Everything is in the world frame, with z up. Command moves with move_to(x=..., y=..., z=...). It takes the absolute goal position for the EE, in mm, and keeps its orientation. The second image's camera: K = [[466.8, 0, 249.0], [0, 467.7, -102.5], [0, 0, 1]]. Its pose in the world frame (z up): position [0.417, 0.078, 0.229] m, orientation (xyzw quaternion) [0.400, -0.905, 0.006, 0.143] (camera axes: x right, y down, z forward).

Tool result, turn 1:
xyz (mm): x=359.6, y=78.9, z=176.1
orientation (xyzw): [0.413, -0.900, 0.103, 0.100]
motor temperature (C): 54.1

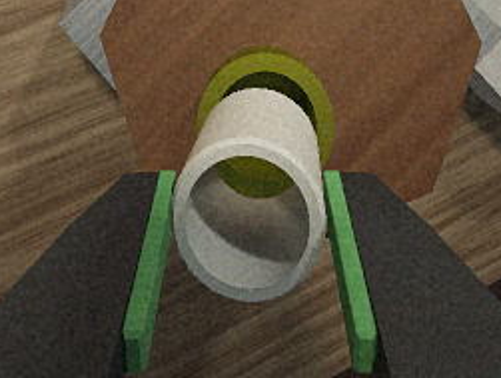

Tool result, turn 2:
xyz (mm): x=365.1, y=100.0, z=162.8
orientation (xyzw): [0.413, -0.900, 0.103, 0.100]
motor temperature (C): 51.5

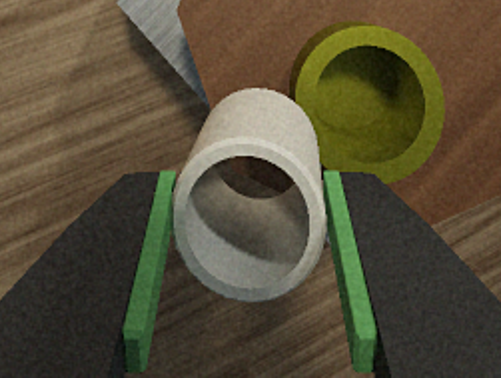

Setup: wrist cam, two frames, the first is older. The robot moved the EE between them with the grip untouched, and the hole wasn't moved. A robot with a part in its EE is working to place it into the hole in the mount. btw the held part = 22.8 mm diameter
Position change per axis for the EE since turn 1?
x=5.5, y=21.1, z=-13.3

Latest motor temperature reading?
51.5 C

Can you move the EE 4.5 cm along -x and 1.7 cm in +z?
move_to(x=320.1, y=100.0, z=179.8)
